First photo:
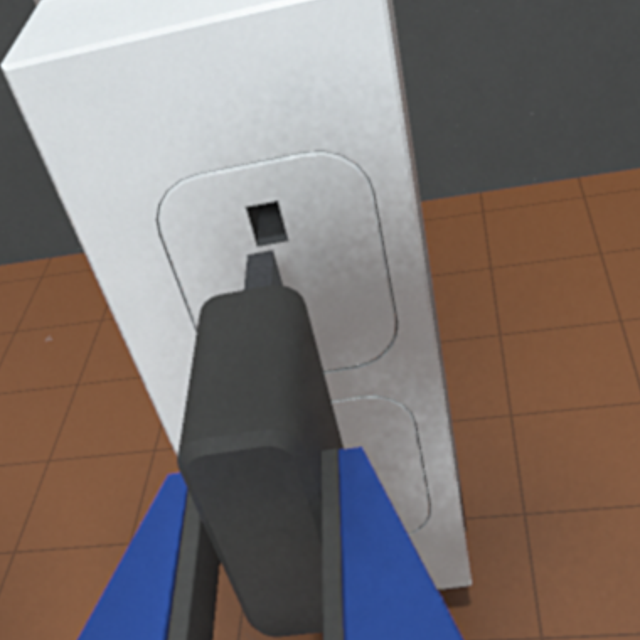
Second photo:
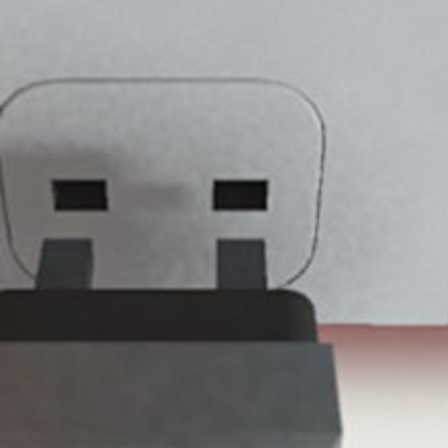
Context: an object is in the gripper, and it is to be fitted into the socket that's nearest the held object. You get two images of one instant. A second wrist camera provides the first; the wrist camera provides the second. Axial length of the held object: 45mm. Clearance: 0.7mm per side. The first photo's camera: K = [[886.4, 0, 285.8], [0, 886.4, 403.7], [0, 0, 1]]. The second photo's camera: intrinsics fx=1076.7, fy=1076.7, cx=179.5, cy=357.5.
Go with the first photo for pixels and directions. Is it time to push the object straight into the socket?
Yes. It's lined up and straight, so slide it straight in.

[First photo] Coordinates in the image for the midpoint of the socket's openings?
[282, 279]

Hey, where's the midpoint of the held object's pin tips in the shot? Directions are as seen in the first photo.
[281, 324]

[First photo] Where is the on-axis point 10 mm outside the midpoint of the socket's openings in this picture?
[281, 316]

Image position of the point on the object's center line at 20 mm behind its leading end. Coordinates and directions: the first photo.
[278, 411]

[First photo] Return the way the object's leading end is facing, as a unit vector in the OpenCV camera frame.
[0.02, -0.68, 0.73]

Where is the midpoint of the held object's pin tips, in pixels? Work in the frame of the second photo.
[154, 248]

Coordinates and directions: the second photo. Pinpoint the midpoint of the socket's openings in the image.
[159, 195]

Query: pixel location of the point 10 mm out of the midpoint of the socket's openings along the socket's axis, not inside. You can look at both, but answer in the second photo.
[156, 239]

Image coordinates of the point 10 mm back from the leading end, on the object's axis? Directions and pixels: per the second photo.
[151, 297]

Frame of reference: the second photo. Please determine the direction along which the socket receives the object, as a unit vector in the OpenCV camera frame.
[0.03, -0.68, 0.73]

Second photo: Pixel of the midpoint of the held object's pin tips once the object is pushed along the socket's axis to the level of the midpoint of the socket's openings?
[158, 195]

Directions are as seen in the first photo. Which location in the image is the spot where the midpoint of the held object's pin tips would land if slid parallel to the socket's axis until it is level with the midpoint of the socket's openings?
[283, 280]
